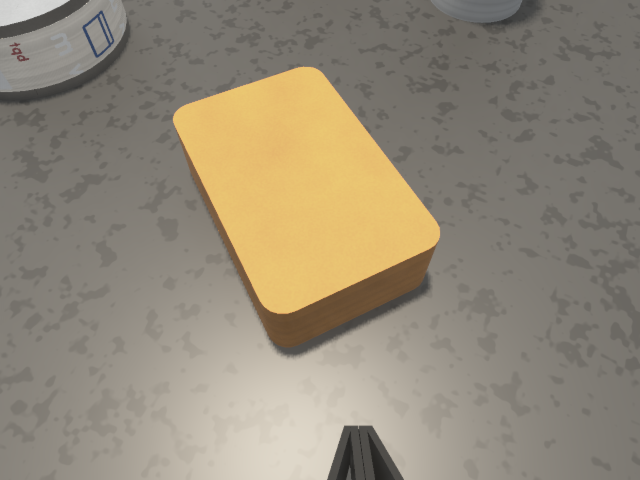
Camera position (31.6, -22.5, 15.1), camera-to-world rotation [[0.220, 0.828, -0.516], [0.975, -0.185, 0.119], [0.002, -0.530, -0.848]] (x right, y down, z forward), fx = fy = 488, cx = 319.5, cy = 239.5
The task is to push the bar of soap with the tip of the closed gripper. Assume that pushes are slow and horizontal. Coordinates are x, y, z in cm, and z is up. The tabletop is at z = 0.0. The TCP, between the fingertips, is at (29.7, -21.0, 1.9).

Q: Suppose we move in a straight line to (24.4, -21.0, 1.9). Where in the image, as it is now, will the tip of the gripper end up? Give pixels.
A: (312, 262)

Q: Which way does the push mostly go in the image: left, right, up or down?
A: up

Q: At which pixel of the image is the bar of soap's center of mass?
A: (297, 194)

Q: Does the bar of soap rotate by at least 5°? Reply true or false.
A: false
